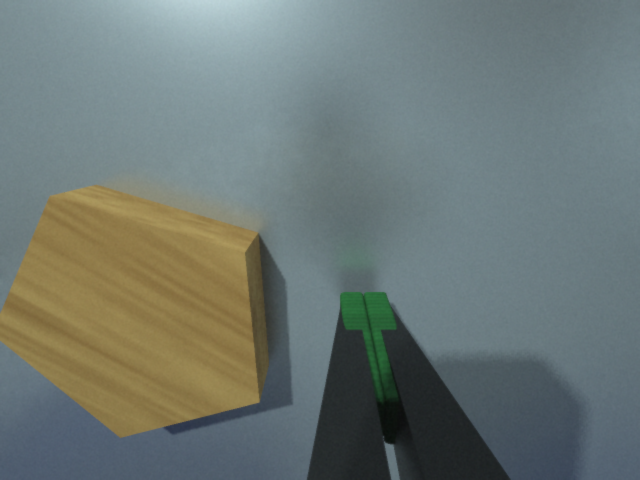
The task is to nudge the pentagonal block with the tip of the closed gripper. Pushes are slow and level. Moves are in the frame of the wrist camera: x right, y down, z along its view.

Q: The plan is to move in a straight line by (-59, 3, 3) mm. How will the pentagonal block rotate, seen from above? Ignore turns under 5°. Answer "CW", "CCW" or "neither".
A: neither

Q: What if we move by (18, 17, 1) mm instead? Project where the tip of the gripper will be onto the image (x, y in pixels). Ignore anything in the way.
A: (418, 360)

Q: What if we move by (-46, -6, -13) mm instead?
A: (196, 297)

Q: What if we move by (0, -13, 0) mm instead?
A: (361, 265)
